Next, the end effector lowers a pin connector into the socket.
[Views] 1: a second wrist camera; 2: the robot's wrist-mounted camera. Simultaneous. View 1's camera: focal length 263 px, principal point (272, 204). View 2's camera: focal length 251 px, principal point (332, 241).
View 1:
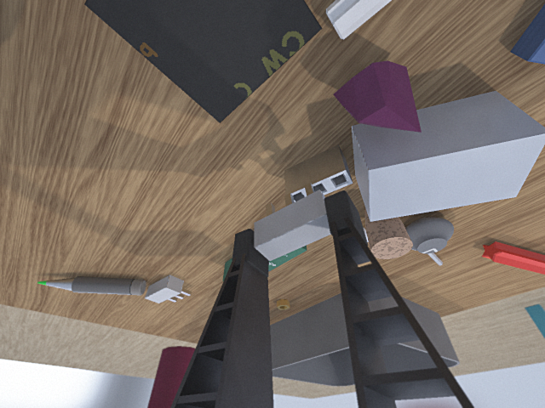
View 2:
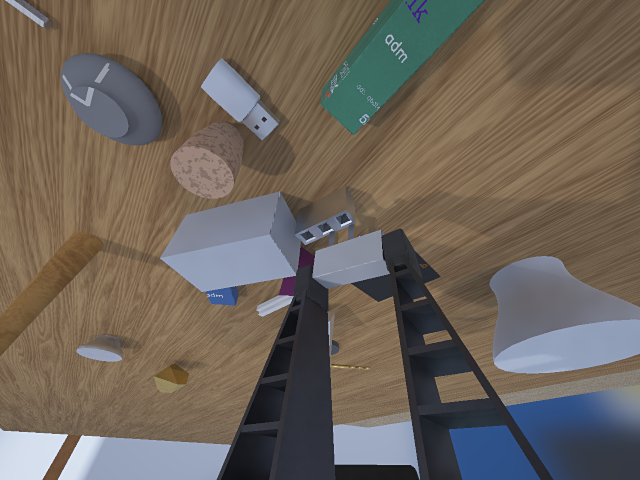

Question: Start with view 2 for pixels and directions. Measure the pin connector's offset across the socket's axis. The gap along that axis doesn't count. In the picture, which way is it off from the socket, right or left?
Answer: right

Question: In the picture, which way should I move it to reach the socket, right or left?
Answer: left

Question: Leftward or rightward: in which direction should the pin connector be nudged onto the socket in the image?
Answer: Leftward

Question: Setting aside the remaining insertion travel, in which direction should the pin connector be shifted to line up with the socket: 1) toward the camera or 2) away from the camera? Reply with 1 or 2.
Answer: 2

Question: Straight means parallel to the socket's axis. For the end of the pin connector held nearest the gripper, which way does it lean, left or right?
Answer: left

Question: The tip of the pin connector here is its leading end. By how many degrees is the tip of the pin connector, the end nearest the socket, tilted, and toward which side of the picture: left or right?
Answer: 4° to the right

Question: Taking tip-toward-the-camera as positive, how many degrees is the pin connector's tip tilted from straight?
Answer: 6 degrees

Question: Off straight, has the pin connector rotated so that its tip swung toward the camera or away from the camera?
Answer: Toward the camera
